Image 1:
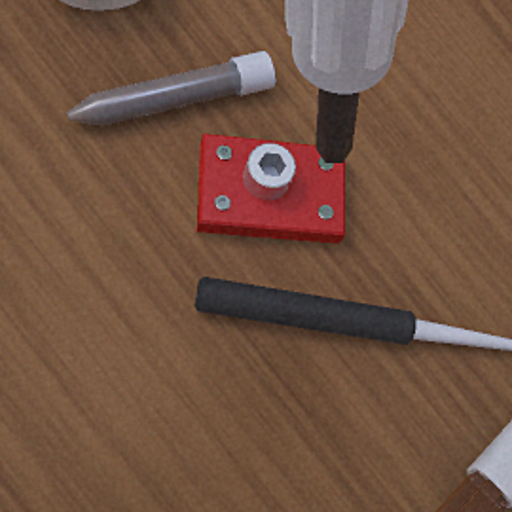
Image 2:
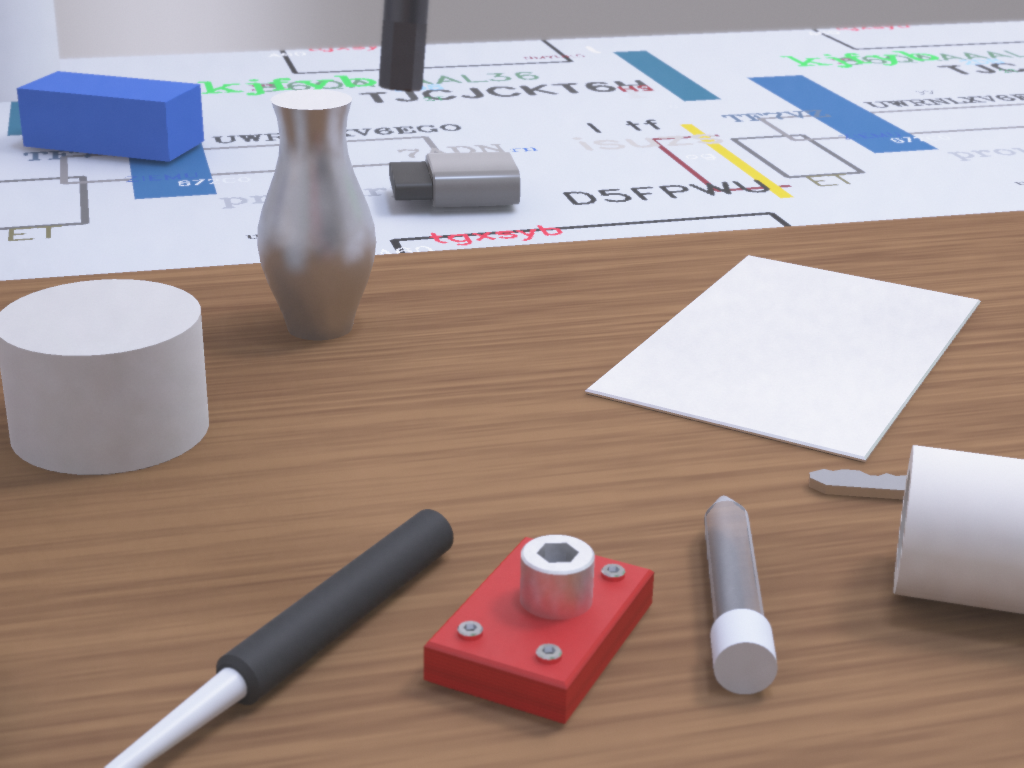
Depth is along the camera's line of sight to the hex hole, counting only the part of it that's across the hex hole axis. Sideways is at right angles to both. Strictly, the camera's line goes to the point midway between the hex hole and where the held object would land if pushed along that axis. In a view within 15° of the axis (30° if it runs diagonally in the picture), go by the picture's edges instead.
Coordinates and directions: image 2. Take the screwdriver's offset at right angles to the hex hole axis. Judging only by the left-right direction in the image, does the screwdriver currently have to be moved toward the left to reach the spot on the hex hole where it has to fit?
No
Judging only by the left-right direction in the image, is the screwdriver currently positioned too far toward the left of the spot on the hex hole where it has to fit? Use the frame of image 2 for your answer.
Yes
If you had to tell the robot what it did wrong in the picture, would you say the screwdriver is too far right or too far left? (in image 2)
I'd say it's too far left.
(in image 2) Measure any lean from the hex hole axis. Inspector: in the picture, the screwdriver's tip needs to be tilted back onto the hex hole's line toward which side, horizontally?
Right
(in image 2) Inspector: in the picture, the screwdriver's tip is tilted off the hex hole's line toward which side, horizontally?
Left
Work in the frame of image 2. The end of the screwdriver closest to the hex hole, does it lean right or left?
It leans left.
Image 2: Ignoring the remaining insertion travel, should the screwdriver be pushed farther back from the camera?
No.
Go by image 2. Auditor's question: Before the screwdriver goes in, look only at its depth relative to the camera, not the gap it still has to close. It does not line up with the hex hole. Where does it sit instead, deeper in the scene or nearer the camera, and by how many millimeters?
Deeper in the scene, 13 mm
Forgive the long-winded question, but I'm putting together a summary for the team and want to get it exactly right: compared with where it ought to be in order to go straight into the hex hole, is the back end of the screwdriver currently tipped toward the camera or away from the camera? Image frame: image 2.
Away
